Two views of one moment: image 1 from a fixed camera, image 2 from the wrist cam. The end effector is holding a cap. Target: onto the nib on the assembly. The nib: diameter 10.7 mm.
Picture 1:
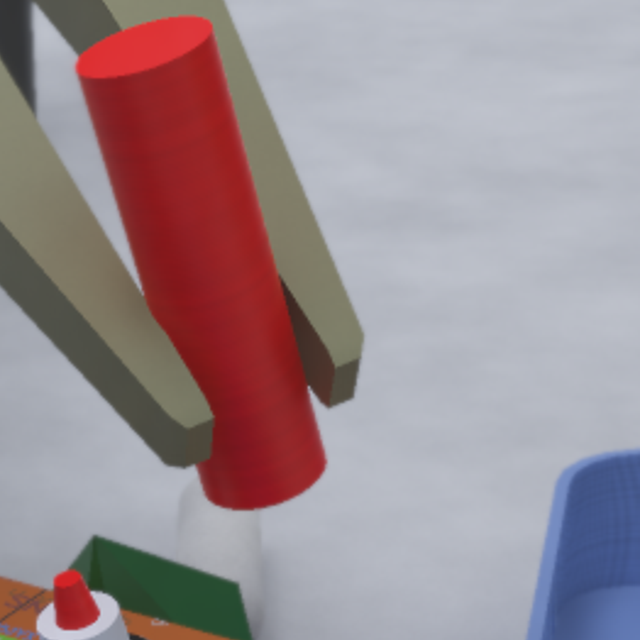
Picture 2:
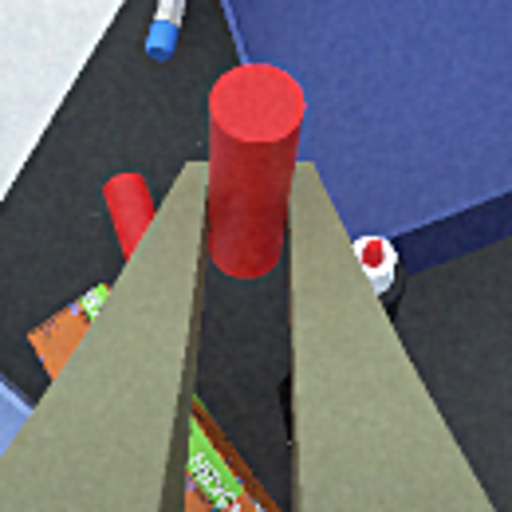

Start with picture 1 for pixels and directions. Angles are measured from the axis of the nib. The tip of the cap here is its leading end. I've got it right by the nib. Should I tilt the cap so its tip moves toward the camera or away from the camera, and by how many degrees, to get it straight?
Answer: Tip away from the camera, 2°

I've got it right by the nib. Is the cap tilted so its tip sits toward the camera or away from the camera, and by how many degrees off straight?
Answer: Tip toward the camera, 2°

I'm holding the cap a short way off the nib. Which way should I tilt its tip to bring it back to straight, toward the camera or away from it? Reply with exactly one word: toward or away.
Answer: away

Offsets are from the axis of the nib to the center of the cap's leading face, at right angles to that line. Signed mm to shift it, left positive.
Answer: 24.7 mm

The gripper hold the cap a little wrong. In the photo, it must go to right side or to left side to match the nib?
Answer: Left side

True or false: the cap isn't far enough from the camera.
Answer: False

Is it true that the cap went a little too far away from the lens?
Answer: Yes

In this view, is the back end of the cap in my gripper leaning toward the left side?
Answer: Yes

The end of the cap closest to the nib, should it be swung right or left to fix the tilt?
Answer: It should be swung left.

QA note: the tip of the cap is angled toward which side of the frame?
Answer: Right
